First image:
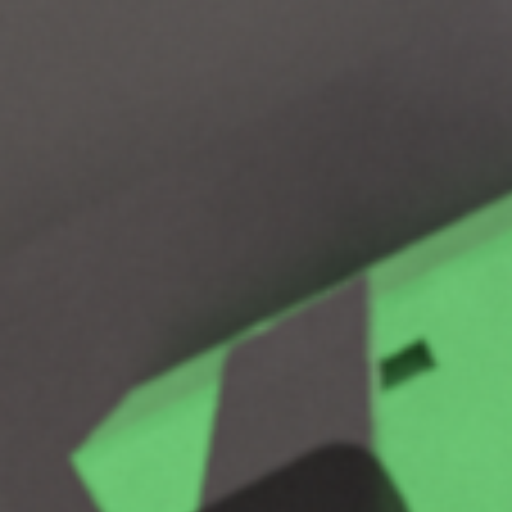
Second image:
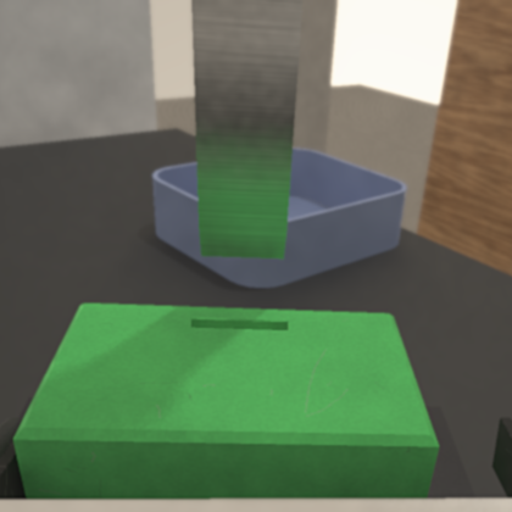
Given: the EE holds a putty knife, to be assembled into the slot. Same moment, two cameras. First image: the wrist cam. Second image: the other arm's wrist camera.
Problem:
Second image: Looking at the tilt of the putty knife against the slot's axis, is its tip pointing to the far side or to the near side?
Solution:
Far side
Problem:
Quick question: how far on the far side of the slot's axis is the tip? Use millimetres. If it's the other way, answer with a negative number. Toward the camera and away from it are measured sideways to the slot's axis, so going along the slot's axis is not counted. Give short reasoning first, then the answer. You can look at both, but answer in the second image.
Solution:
Tip at [242, 256], slot at [239, 323]
Gap along the axis ≈ 11.0 mm
Pushed straight in, it lands at [241, 297]
Its miss has a component of 26.2 px to the far side
Scale that way ≈ 1.99 px/mm
Offset = 26.2 / 1.99 = 13.2 mm
Final answer: 13.2
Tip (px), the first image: [299, 313]
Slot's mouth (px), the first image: [354, 390]
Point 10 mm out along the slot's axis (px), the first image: [348, 405]
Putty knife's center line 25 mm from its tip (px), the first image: [295, 376]
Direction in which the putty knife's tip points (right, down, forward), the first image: [-0.01, -0.40, 0.92]
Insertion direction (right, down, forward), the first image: [0.07, -0.28, 0.96]
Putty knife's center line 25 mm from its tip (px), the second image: [244, 155]
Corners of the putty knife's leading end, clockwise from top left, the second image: [201, 253], [283, 256], [283, 258], [201, 256]
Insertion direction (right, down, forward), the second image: [-0.07, 0.84, 0.54]
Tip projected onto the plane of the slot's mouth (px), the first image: [307, 300]
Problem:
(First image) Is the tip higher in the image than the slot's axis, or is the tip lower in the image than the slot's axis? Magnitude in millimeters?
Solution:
11.7 mm higher
